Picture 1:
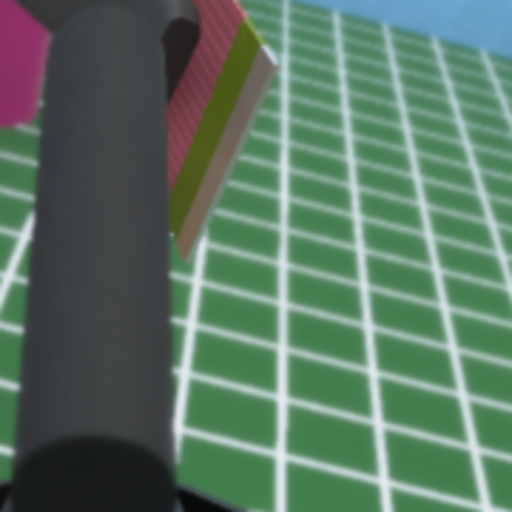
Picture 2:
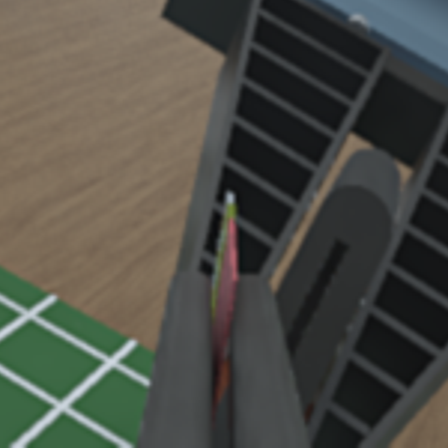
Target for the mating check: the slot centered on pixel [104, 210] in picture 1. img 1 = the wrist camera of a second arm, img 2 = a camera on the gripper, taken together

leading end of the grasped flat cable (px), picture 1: [229, 171]
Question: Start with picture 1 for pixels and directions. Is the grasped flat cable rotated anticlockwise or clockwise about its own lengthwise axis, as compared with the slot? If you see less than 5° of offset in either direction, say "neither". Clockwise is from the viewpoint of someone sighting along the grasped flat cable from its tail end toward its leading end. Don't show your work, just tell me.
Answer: anticlockwise
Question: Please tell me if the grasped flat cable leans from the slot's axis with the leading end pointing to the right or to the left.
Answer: right
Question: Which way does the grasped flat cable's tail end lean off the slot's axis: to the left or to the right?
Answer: left
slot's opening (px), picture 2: [303, 319]
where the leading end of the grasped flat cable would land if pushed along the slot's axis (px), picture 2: [225, 264]
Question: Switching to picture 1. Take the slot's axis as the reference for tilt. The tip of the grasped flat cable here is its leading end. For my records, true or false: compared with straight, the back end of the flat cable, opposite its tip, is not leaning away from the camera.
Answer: False
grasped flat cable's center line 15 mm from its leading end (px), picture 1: [190, 100]
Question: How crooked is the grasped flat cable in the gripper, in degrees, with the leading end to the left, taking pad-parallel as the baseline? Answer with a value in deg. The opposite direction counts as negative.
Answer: 0
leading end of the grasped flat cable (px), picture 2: [217, 274]
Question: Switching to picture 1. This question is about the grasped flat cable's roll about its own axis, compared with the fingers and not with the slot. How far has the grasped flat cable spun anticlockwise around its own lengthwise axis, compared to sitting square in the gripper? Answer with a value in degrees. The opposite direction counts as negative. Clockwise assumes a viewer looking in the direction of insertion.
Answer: -9
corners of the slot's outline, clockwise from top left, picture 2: [336, 240], [348, 247], [270, 399], [258, 391]
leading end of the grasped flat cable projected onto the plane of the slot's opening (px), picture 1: [232, 211]
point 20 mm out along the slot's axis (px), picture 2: [287, 358]
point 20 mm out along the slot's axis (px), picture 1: [107, 100]
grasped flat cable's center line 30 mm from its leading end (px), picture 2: [218, 379]
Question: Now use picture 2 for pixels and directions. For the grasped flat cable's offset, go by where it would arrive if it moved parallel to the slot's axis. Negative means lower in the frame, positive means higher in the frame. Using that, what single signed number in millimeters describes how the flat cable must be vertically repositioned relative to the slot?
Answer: -6.7 mm
